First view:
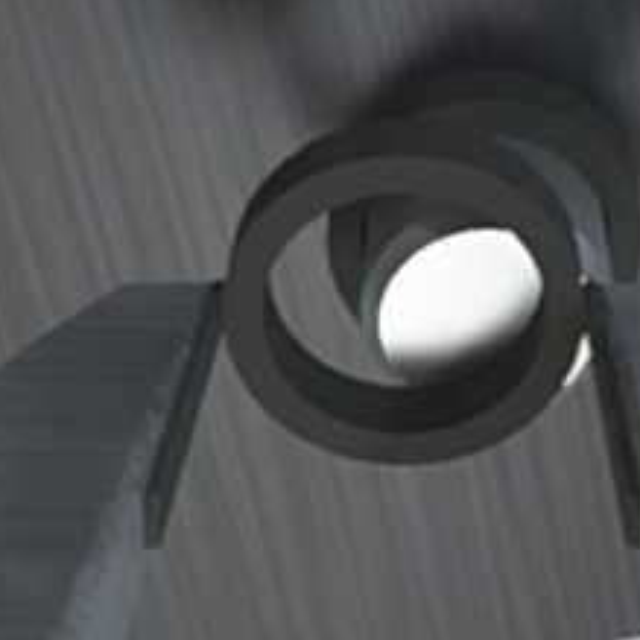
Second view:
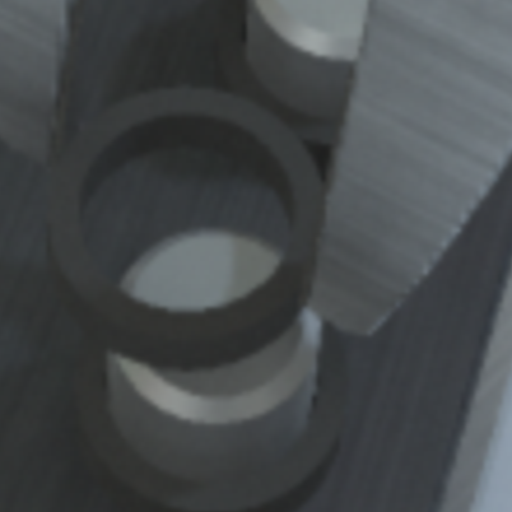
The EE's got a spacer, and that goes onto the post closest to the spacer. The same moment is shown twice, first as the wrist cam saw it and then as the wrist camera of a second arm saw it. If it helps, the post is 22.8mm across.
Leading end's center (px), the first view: [406, 272]
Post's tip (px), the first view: [488, 324]
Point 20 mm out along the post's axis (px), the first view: [493, 470]
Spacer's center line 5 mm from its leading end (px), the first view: [404, 304]
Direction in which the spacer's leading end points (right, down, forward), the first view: [-0.03, -0.38, 0.93]
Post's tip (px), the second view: [216, 314]
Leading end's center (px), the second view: [184, 242]
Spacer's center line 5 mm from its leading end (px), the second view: [186, 218]
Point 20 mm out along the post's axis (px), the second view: [224, 214]
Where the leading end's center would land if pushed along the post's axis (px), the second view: [184, 243]
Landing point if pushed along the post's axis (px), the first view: [406, 271]

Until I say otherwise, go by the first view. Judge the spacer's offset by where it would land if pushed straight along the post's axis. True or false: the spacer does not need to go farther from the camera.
False

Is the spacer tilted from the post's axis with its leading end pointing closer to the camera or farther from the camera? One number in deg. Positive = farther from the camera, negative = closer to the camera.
0

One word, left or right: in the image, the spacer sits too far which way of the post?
left

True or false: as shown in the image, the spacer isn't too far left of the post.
False

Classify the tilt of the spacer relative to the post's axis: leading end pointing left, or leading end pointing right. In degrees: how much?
0°

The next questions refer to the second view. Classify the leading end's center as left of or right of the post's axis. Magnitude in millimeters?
Left, 4.0 mm
